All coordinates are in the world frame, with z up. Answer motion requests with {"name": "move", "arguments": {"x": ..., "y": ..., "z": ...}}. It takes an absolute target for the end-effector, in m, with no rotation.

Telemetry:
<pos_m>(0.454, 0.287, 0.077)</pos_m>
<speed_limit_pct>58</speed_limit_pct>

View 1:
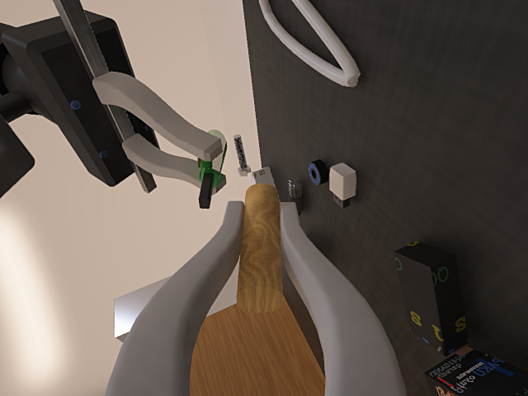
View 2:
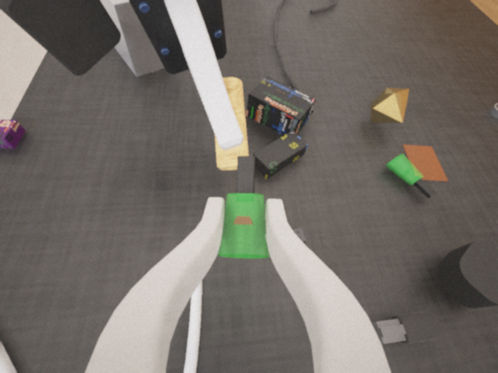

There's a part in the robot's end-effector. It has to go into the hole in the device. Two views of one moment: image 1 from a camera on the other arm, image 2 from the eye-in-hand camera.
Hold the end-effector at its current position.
{"name": "move", "arguments": {"x": 0.454, "y": 0.287, "z": 0.077}}
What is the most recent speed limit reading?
58%
